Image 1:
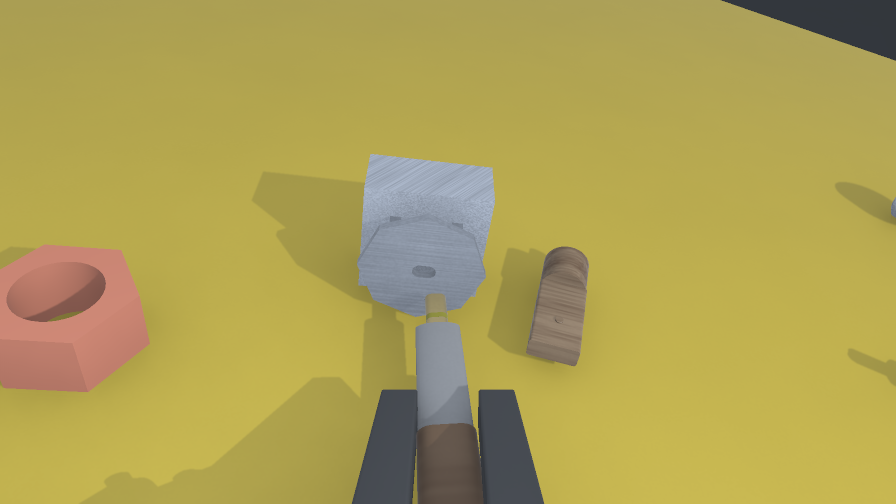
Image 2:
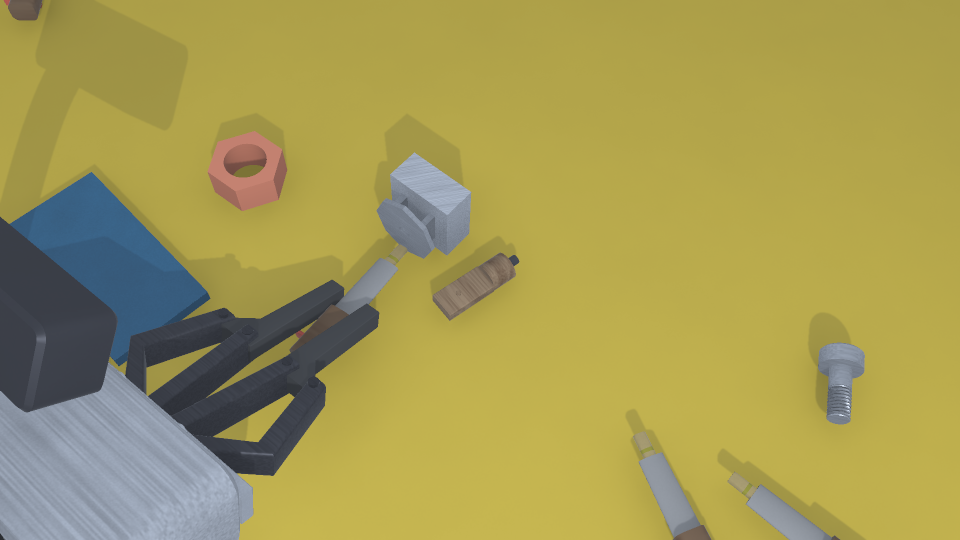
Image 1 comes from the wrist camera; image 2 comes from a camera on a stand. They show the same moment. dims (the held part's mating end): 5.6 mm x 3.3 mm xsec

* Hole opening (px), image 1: x=423, y=271
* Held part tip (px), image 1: x=435, y=297
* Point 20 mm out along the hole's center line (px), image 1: x=421, y=325
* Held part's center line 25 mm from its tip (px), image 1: x=441, y=371
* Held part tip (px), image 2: x=403, y=247
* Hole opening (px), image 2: x=404, y=231
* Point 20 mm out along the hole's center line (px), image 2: x=375, y=259
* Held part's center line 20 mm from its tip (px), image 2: x=376, y=277
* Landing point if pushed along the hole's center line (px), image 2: x=410, y=240
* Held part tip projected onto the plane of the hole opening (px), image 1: x=435, y=284

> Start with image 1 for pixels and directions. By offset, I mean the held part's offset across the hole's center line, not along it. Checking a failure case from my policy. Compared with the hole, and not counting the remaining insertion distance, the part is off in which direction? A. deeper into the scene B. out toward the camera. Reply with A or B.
A

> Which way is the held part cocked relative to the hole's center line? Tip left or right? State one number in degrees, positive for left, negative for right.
+4

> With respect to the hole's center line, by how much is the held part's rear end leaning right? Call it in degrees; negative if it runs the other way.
+4

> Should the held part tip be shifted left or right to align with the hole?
Left

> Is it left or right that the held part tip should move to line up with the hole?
Left

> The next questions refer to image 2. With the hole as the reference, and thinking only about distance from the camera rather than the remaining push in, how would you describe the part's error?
Further from the camera than the target

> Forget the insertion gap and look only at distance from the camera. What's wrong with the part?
Too far from the camera.
